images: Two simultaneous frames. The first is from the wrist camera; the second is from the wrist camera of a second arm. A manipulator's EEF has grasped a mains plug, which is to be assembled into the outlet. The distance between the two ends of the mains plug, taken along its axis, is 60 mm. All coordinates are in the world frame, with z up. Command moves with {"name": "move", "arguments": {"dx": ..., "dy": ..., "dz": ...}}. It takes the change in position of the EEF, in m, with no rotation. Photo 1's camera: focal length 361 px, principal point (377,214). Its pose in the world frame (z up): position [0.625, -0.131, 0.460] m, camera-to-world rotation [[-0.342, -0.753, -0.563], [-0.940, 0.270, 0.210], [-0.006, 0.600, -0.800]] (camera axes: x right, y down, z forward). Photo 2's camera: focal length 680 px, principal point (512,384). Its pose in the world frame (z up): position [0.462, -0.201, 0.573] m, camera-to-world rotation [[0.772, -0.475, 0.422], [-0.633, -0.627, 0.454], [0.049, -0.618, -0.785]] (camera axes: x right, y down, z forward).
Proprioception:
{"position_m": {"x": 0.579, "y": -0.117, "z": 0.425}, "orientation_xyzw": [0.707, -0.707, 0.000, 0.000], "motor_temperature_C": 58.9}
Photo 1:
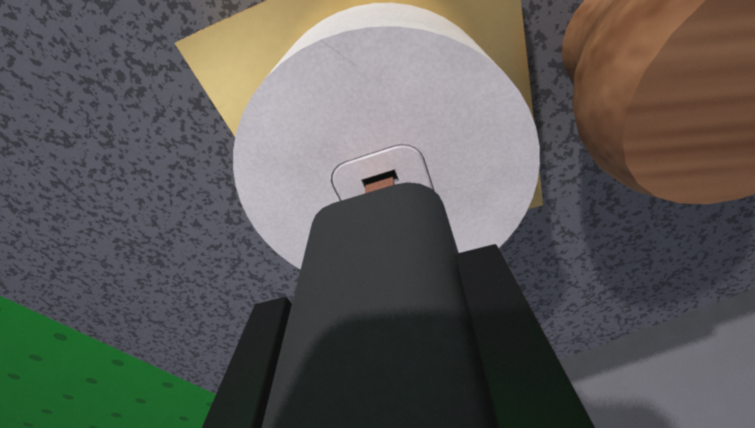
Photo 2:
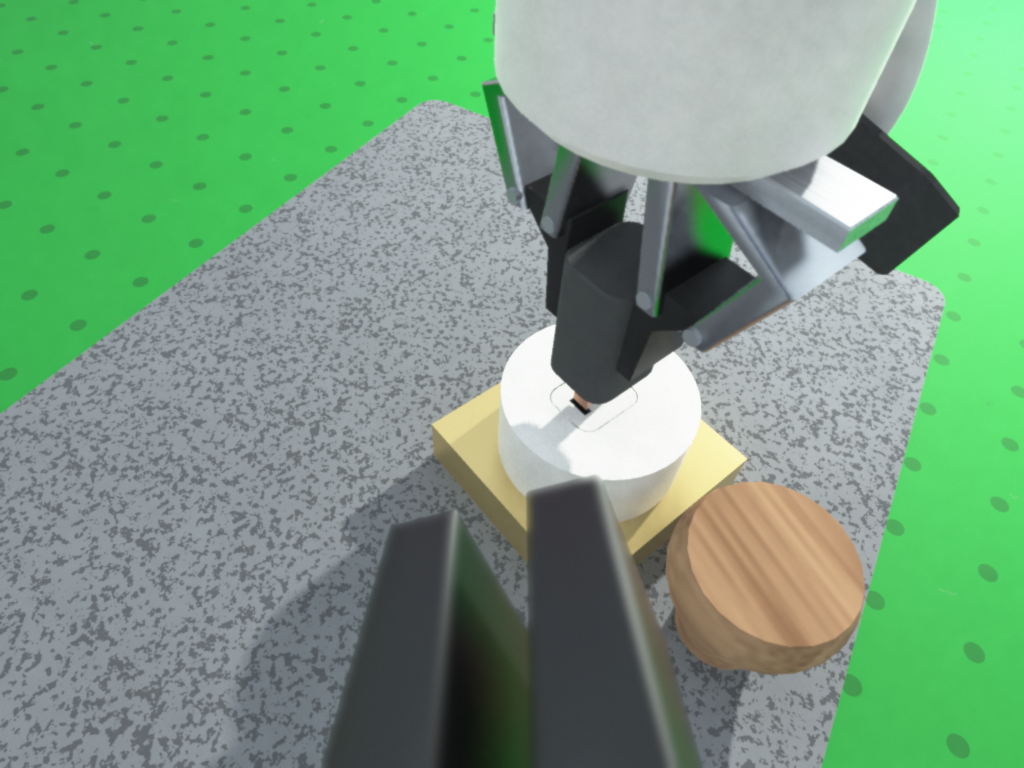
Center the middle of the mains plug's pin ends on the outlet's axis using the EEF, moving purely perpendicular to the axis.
{"name": "move", "arguments": {"dx": 0.000, "dy": 0.000, "dz": 0.000}}
